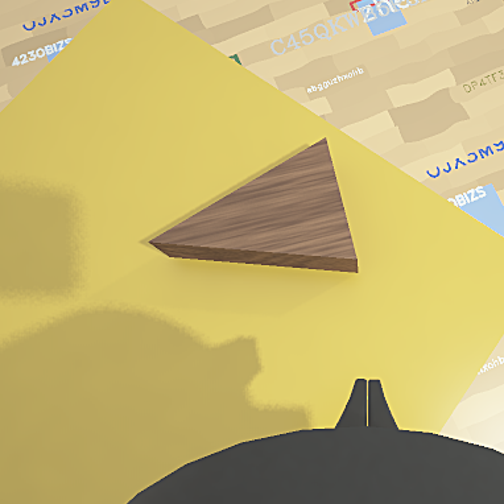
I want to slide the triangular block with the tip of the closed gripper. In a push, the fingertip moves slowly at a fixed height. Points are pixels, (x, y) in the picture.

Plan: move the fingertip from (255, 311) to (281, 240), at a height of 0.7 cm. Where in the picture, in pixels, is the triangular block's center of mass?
(282, 220)

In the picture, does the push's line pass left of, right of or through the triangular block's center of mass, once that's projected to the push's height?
Through it

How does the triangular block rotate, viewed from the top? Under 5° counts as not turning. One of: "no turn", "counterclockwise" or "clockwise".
no turn
